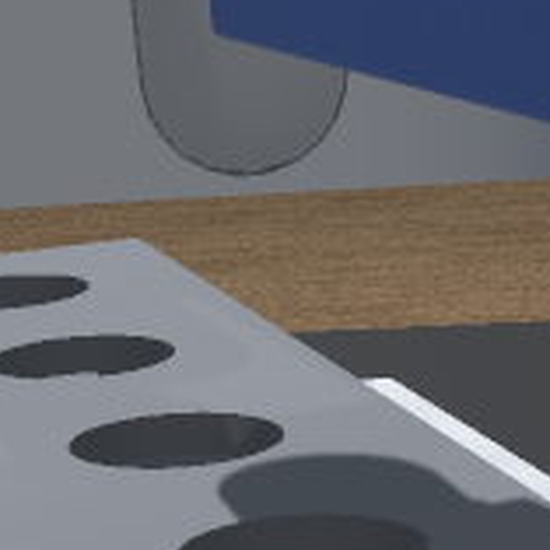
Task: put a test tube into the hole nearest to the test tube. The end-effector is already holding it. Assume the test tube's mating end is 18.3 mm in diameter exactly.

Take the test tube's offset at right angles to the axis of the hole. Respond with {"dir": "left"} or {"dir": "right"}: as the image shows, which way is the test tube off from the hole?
{"dir": "right"}

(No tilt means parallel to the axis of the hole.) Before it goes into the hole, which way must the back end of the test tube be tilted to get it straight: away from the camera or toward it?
The back end must be tilted 5.0° toward the camera.

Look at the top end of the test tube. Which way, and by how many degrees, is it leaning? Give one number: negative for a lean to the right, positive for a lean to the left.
+1.8°

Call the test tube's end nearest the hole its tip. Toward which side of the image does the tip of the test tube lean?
Right
